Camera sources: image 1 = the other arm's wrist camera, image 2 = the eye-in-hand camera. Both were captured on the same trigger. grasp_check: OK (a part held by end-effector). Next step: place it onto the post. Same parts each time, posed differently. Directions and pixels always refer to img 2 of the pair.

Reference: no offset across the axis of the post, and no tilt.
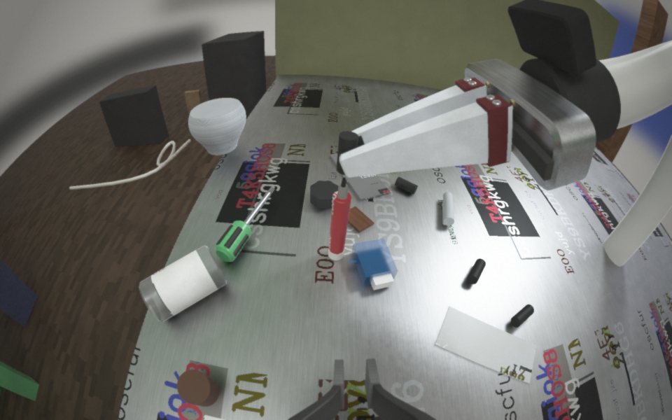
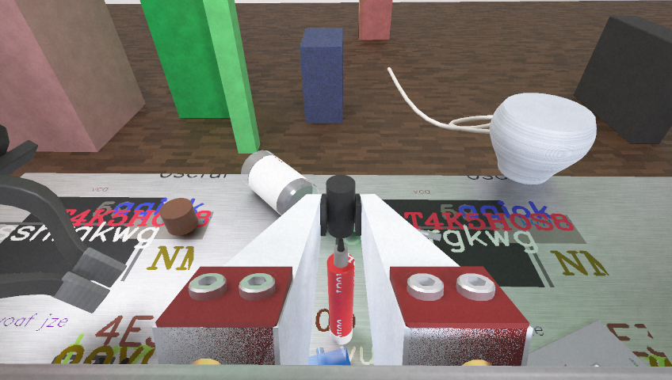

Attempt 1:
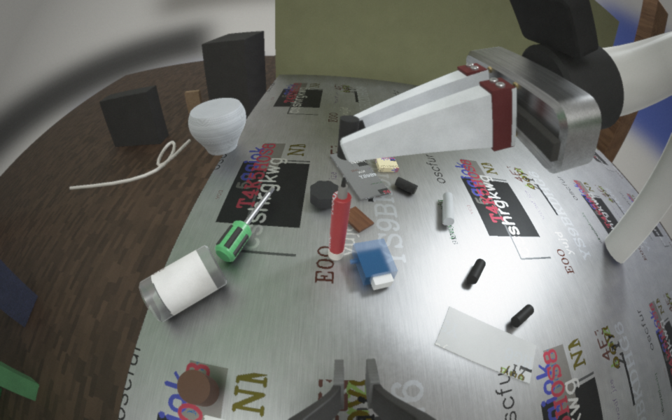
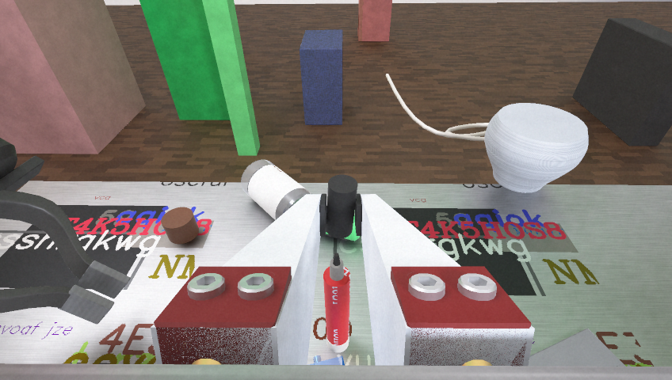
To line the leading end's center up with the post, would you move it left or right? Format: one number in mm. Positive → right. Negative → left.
-1.5
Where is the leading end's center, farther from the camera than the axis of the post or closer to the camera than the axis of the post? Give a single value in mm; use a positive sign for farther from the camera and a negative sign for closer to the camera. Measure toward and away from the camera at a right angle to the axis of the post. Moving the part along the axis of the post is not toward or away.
0.2
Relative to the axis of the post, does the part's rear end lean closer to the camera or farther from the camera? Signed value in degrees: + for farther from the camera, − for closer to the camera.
0
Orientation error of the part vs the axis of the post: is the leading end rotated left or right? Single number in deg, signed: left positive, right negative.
4
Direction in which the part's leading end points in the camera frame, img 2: [-0.05, 0.76, 0.64]

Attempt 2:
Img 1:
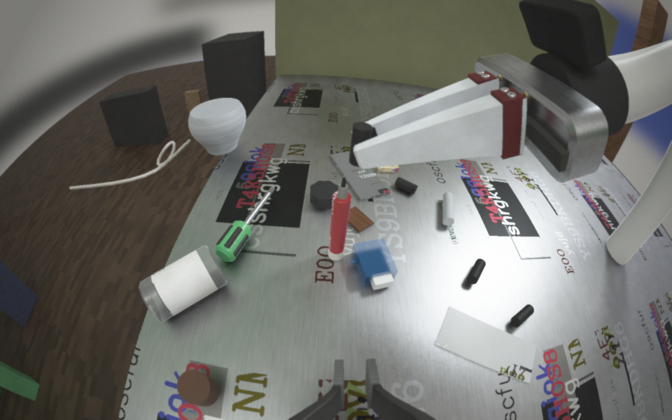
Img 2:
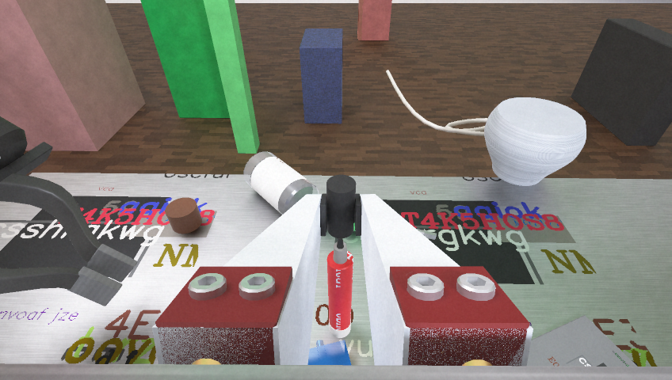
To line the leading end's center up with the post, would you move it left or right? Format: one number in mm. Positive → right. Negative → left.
-0.1
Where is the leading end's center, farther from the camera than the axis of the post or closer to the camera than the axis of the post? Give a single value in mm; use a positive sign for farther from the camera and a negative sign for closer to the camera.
-8.3
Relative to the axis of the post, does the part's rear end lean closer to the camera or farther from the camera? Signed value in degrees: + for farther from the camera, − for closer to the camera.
0
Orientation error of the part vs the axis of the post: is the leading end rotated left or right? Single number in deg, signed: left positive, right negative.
0
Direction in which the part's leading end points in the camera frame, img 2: [0.00, 0.77, 0.64]

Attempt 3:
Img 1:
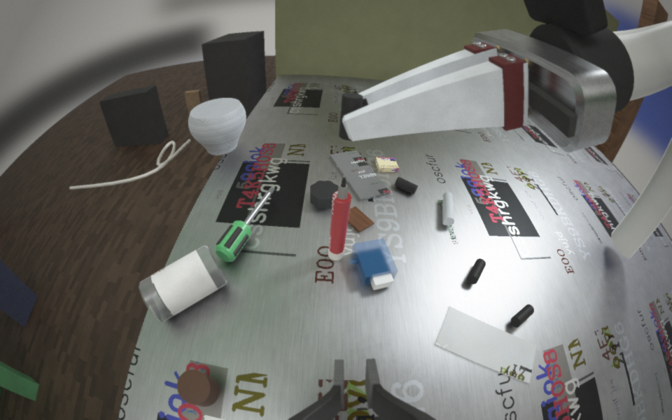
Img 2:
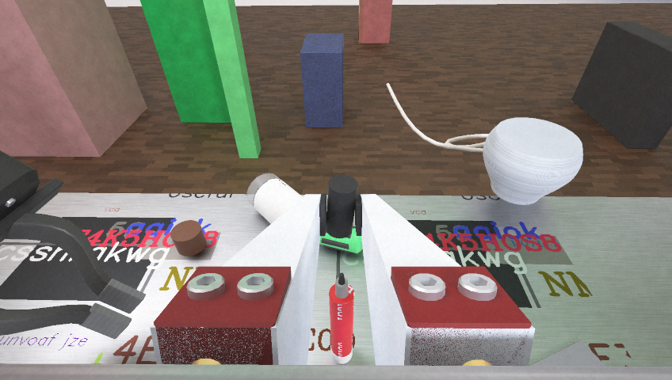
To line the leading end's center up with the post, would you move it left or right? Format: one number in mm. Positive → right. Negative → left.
1.3
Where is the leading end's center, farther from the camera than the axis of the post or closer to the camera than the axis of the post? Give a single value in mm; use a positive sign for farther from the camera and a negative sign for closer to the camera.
0.2
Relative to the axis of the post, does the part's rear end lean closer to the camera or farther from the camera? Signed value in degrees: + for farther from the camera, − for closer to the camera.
0
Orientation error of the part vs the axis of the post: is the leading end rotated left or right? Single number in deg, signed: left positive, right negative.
4
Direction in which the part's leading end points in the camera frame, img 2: [-0.06, 0.76, 0.64]

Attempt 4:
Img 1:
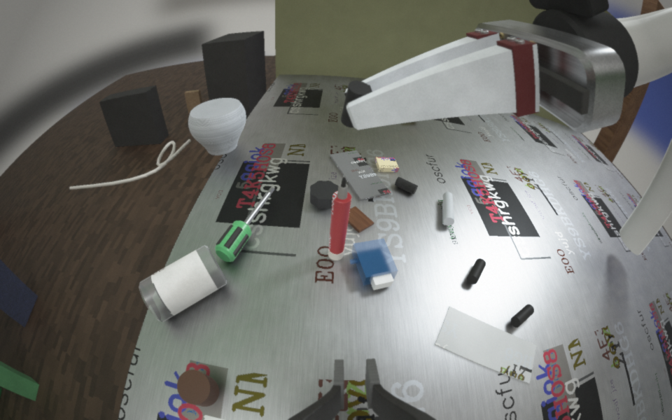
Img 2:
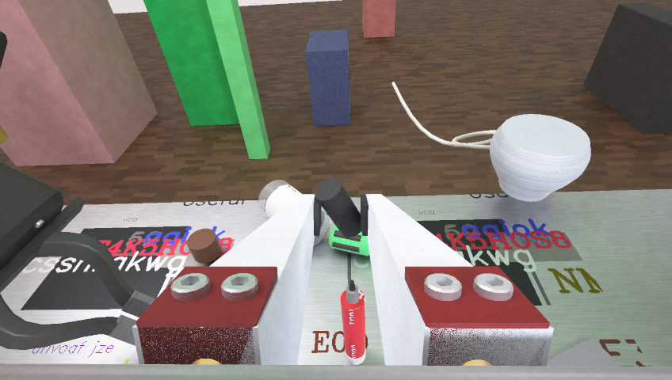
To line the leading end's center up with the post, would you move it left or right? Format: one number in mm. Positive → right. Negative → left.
-1.6
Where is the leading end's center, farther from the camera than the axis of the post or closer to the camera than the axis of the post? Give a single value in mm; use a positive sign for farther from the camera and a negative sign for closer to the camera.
-0.2
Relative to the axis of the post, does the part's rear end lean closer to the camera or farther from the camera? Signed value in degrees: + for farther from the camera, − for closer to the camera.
-5
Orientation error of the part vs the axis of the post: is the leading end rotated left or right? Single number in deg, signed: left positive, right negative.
-21
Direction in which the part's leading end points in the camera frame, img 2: [0.41, 0.64, 0.65]
